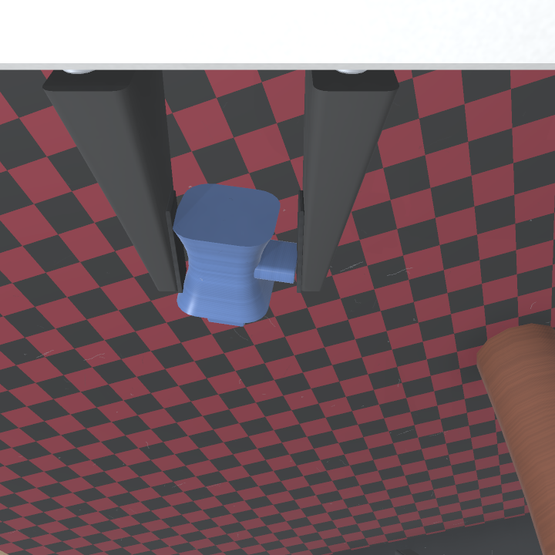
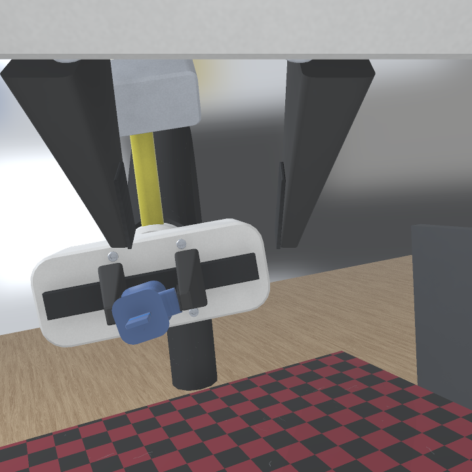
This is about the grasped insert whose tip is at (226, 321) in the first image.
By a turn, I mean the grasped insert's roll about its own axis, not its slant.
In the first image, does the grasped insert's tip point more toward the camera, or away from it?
Away
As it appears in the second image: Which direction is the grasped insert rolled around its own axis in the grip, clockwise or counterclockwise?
Counterclockwise
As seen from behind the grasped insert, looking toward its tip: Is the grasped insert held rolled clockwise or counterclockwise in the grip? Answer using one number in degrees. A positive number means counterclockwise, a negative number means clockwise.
-8
